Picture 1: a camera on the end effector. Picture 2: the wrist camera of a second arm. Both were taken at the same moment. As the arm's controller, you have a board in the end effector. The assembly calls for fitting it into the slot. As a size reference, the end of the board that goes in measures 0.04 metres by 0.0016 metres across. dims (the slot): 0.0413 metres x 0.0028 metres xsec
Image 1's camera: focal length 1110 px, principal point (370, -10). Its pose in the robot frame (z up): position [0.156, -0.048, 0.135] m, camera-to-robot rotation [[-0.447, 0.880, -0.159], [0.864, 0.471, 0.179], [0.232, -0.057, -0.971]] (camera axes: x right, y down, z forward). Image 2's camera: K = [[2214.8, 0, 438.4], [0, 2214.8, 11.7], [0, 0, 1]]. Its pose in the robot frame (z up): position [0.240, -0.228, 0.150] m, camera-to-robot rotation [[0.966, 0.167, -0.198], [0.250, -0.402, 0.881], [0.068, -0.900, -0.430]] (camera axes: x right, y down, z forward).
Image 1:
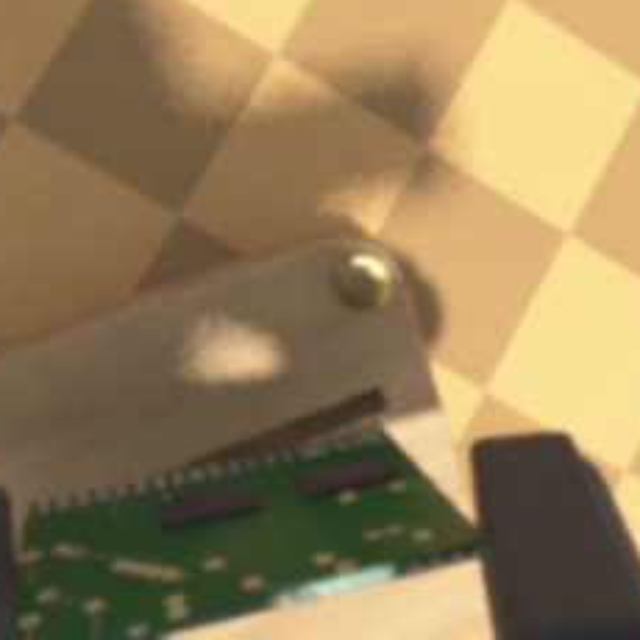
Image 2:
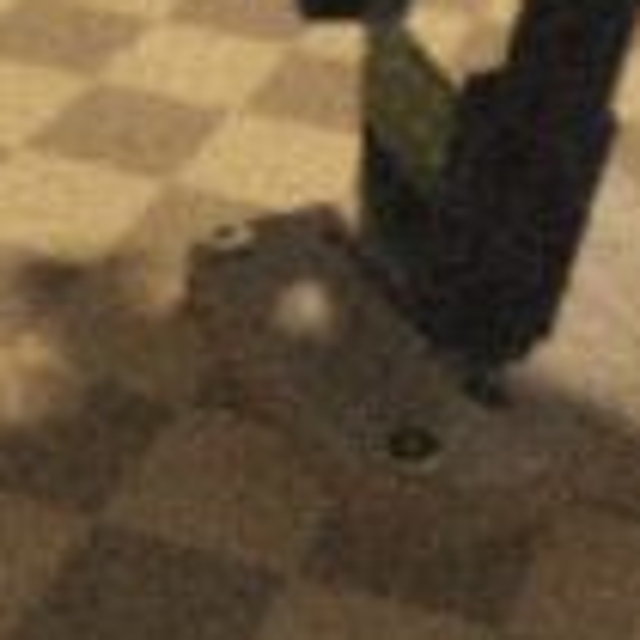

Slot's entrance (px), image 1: (212, 467)
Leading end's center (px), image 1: (213, 471)
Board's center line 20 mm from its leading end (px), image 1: (241, 544)
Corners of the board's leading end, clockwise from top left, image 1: (25, 502), (383, 428), (385, 442), (26, 517)
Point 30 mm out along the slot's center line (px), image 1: (245, 593)
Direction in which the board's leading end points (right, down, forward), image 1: [-0.27, 0.07, 0.96]
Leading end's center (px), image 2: (412, 305)
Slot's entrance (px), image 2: (412, 312)
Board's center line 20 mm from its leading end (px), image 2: (419, 152)
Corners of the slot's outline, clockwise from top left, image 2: (320, 230), (340, 225), (515, 405), (493, 412)
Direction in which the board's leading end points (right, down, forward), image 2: [-0.04, 0.92, 0.40]
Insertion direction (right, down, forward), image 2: [-0.07, 0.90, 0.43]
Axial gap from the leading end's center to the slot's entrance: 1.0 mm
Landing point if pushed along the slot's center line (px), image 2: (412, 312)
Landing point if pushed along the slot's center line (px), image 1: (212, 467)

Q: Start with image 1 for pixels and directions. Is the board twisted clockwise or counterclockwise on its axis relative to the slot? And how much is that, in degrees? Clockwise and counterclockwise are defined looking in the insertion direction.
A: 11 degrees clockwise

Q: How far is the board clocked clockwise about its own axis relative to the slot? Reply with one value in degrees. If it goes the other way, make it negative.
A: 11

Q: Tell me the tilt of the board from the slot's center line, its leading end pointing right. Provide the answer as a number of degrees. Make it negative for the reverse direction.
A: -2

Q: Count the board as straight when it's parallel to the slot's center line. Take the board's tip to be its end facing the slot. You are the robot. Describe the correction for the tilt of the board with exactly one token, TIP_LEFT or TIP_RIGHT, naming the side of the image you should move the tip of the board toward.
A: TIP_RIGHT

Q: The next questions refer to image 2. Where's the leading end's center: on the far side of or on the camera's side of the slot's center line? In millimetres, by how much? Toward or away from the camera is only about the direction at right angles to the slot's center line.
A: 0.0 mm
